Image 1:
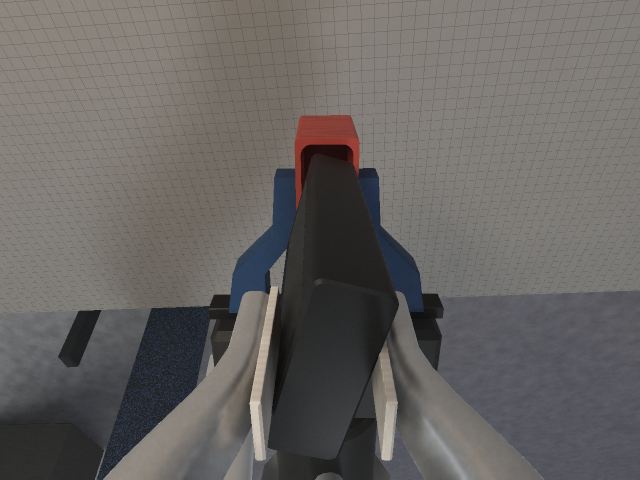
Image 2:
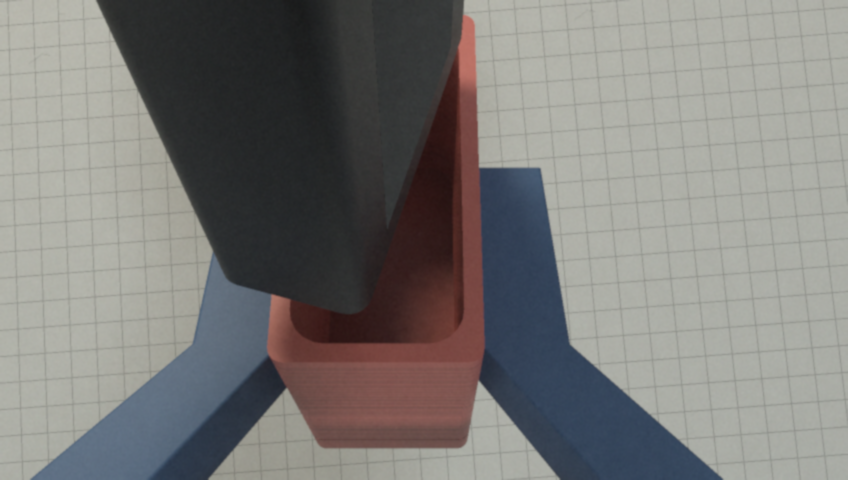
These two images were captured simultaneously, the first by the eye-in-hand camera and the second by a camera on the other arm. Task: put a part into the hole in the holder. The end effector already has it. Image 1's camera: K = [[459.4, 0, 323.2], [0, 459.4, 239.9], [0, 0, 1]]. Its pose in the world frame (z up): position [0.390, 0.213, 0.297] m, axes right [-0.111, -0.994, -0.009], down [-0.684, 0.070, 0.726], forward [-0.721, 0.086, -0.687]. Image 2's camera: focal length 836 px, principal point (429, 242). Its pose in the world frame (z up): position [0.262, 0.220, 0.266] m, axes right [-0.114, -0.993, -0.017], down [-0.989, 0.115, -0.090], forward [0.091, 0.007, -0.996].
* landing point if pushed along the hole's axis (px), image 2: (356, 175)

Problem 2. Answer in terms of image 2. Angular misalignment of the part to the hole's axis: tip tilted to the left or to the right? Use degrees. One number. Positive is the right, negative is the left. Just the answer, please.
-1

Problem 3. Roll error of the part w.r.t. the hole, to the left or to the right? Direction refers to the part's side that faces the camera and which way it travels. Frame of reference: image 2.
left

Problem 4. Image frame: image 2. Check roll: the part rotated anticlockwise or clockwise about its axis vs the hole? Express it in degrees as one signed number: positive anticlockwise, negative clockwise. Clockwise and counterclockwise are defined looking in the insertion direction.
-16
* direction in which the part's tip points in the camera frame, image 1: [-0.02, -0.40, 0.92]
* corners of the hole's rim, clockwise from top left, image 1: (300, 144), (353, 144), (350, 251), (302, 251)
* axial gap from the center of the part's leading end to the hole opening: 6.6 mm
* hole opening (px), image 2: (380, 170)
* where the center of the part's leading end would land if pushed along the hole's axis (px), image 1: (319, 202)
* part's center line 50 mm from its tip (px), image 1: (322, 277)

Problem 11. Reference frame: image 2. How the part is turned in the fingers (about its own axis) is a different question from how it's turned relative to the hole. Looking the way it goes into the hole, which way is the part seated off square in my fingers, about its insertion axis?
Clockwise

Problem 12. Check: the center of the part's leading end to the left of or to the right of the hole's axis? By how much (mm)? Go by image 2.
left, 2.8 mm

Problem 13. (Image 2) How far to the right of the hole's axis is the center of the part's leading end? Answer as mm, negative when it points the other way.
-2.8

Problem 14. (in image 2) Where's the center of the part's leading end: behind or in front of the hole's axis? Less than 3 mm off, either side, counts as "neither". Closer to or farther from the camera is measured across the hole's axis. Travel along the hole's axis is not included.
neither
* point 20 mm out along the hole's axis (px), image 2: (369, 59)
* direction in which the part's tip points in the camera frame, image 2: [-0.01, 0.47, 0.88]

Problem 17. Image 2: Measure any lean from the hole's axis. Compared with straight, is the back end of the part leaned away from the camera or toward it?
Away from the camera
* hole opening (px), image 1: (326, 200)
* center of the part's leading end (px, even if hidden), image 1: (319, 209)

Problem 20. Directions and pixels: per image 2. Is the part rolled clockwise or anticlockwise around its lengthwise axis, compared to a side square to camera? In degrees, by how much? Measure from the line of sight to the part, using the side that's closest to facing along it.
clockwise, 24 degrees
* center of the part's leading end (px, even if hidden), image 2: (352, 143)
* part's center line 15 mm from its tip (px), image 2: (340, 48)

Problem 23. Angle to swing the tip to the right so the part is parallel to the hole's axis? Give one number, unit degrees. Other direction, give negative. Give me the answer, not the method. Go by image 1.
1

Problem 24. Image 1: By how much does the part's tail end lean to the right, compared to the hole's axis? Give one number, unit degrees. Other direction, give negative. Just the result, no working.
1
